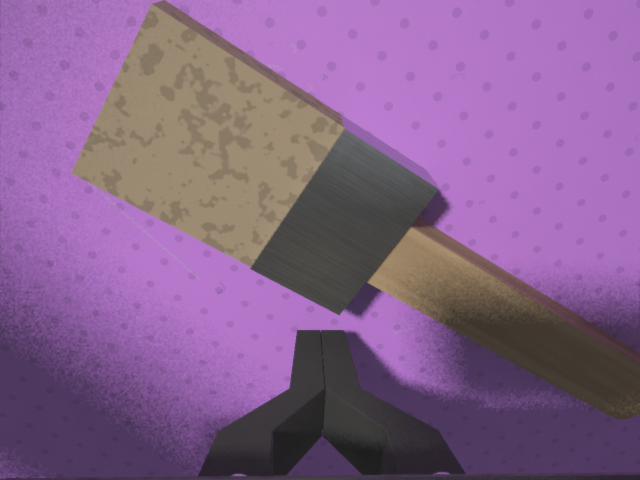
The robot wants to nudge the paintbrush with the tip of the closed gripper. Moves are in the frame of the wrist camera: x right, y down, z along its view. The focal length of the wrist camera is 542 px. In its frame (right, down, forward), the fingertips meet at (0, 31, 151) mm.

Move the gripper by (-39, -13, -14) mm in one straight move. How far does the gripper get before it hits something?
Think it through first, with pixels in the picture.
Path of the gripper's tip: (319, 353) to (163, 311)
Height above the table: 7 mm to 11 mm
Nothing is in the way.
Answer: All the way
